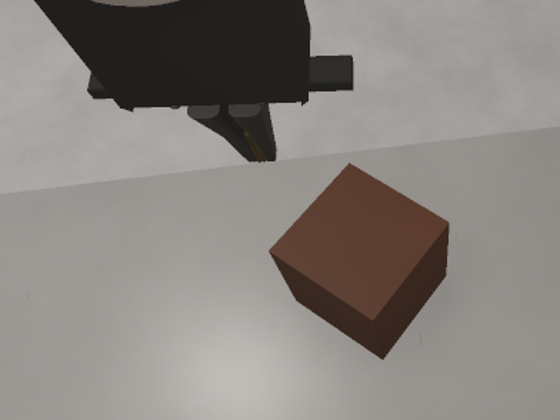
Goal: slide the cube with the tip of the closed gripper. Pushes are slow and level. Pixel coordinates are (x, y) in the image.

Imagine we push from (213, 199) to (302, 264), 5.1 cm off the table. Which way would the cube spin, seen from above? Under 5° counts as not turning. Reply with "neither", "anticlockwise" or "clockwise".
anticlockwise

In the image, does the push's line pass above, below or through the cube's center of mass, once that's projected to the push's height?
Below it

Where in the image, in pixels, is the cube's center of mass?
(366, 264)

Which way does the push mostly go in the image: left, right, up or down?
right
